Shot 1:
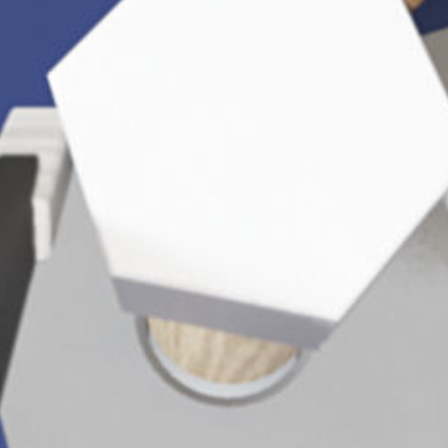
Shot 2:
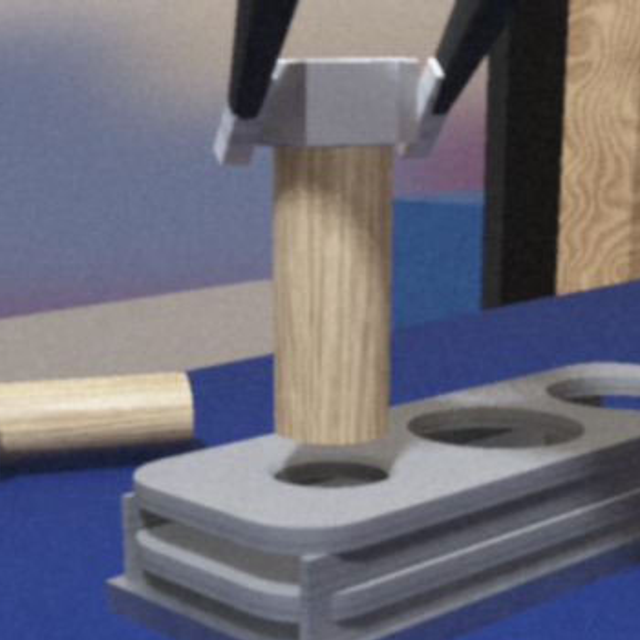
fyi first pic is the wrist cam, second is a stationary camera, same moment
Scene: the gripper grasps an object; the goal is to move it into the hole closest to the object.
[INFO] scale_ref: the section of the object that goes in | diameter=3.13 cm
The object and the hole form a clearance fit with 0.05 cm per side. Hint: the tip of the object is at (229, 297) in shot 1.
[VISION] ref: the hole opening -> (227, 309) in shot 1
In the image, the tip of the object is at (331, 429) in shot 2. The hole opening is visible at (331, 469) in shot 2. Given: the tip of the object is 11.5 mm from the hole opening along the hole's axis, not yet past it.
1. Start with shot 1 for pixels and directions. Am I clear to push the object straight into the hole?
Yes. It's lined up and straight, so push it straight in.
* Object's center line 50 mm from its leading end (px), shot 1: (240, 226)
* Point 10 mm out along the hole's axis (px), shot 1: (229, 298)
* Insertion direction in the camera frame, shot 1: [0.00, 0.43, 0.90]
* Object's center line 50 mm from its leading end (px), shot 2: (332, 246)
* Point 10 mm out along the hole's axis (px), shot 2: (331, 434)
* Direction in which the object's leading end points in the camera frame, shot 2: [0.01, 0.96, 0.30]
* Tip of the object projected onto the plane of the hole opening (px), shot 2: (331, 469)
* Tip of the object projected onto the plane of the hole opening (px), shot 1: (227, 310)
